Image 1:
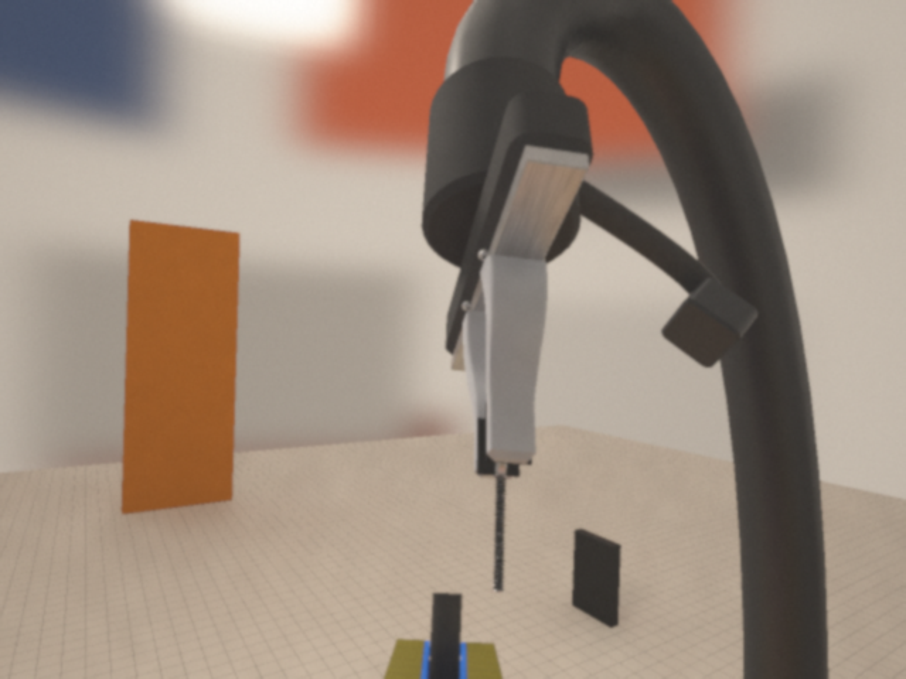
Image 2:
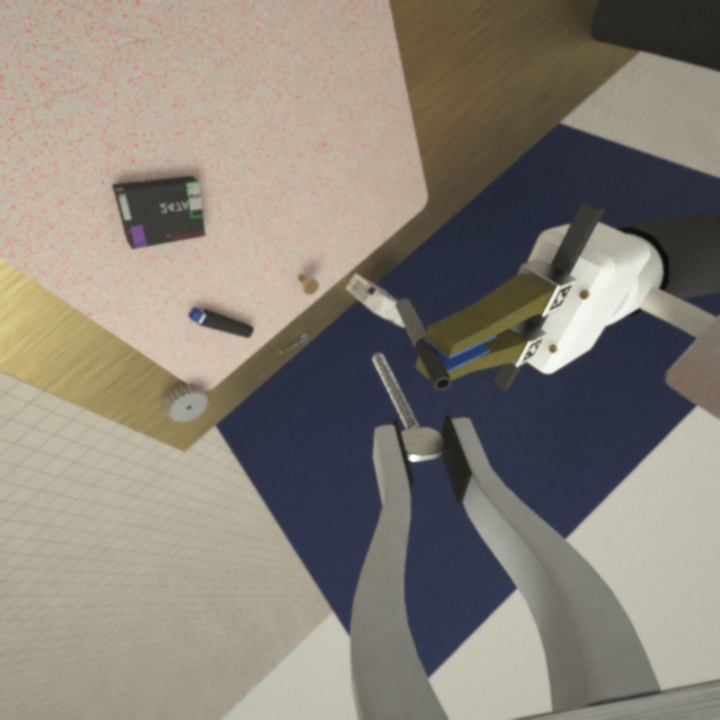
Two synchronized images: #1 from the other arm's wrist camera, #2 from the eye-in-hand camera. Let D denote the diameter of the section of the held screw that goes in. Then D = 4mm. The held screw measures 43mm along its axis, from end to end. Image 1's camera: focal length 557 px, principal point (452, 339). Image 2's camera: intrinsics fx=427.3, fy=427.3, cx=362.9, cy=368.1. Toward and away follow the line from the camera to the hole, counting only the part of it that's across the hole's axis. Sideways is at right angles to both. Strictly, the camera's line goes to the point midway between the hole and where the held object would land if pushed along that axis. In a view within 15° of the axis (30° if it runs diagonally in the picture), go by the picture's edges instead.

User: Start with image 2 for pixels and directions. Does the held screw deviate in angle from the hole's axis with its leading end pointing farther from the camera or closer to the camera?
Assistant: closer
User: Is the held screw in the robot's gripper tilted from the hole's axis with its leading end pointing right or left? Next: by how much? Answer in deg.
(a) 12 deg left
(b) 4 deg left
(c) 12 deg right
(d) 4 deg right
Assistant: b
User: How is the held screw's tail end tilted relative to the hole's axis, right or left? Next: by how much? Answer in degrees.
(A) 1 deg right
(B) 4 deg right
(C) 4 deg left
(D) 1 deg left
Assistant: B
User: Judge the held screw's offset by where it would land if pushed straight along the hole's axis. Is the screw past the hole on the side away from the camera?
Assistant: No
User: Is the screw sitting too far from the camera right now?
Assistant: No
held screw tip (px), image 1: (498, 592)
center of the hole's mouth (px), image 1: (447, 593)
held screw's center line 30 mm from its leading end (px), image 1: (500, 488)
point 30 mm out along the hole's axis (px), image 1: (452, 471)
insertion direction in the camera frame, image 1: [-0.04, 0.91, -0.42]
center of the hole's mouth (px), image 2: (443, 383)
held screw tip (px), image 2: (377, 357)
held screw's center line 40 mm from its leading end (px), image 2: (422, 447)
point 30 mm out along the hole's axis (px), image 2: (474, 444)
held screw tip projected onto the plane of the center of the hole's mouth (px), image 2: (377, 355)
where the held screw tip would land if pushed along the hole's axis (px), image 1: (498, 595)
